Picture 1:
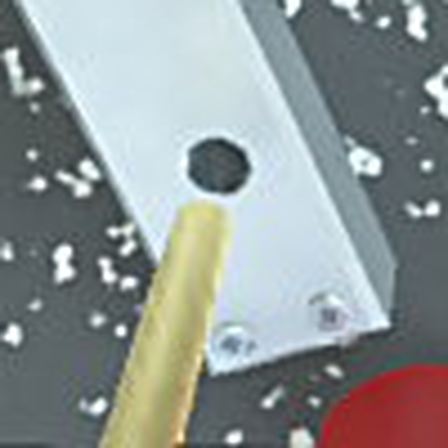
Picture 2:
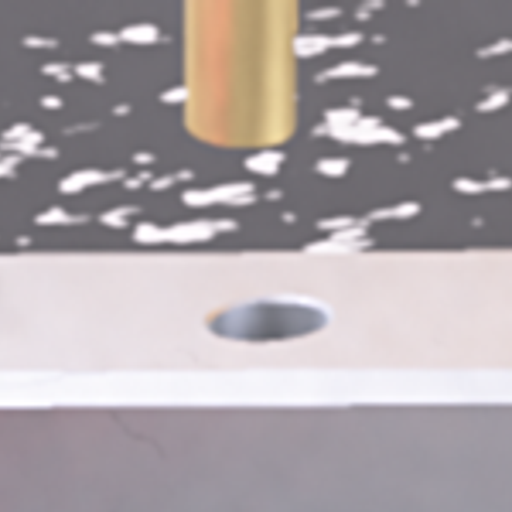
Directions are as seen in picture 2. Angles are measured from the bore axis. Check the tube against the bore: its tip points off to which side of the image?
Left
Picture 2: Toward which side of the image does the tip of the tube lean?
Left
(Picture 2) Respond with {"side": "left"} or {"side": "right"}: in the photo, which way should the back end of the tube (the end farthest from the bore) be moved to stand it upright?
{"side": "left"}
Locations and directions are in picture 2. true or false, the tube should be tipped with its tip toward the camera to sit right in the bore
true
